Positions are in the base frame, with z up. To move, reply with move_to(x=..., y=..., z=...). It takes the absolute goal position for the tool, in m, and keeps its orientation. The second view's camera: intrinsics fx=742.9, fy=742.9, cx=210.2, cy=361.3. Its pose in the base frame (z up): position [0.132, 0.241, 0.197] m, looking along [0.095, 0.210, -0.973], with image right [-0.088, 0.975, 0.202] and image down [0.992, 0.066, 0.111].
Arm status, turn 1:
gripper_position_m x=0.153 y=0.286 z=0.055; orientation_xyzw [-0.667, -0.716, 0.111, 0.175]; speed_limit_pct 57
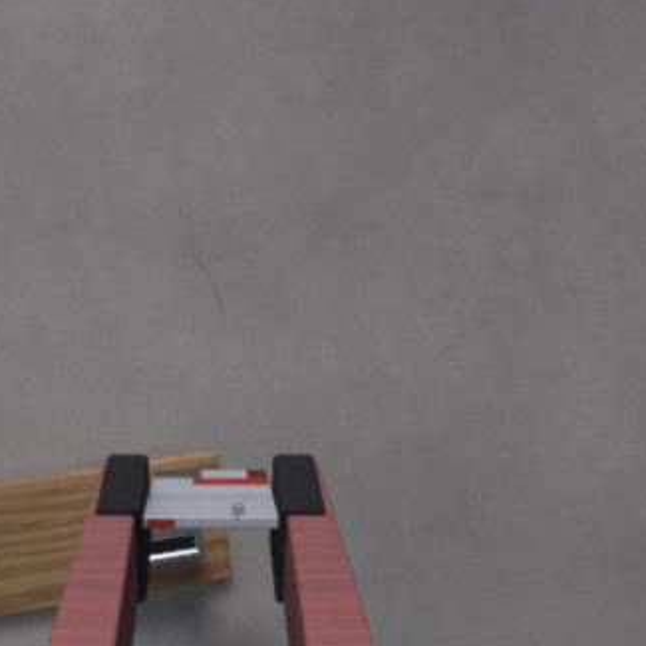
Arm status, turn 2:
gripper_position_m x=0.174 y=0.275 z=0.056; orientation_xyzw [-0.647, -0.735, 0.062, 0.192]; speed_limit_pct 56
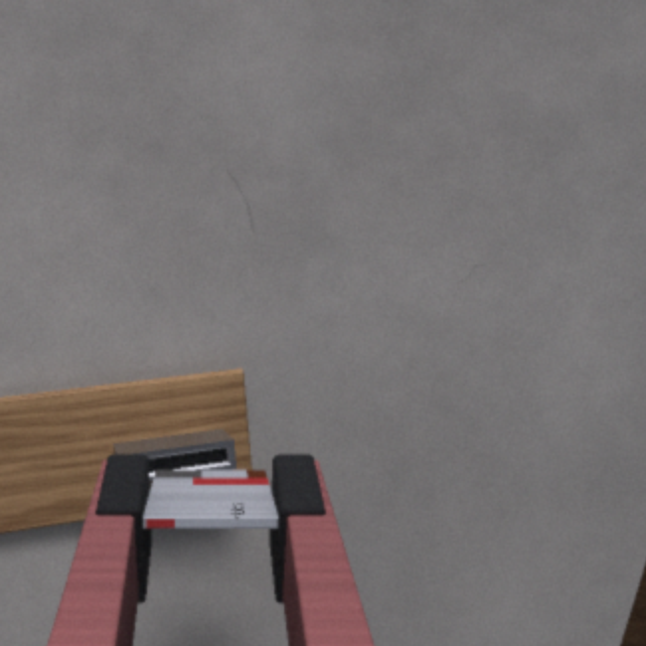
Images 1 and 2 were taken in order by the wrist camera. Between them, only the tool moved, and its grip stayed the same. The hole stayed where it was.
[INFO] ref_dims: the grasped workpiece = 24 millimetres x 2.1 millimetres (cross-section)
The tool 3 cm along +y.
move_to(x=0.174, y=0.305, z=0.056)
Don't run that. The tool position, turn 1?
x=0.153 y=0.286 z=0.055
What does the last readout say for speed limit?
56%
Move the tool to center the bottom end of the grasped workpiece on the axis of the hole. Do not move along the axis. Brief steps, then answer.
Now at x=0.174 y=0.275 z=0.056
Move by x=0.003 y=-0.003 z=0.000
x: 0.174 + 0.003 = 0.177
y: 0.275 - 0.003 = 0.272
z: 0.056 + 0.000 = 0.056
Answer: move_to(x=0.177, y=0.272, z=0.056)
